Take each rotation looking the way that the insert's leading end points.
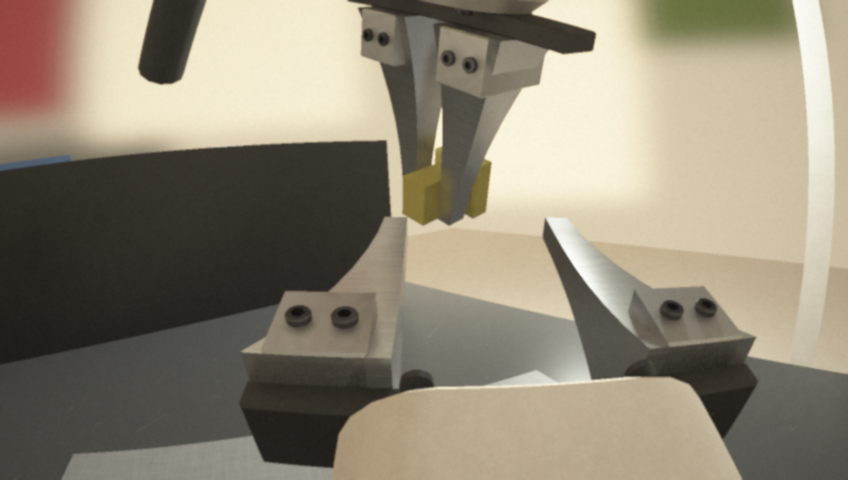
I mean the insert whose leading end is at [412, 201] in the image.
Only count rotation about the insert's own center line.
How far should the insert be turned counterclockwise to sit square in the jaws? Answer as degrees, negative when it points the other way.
+3
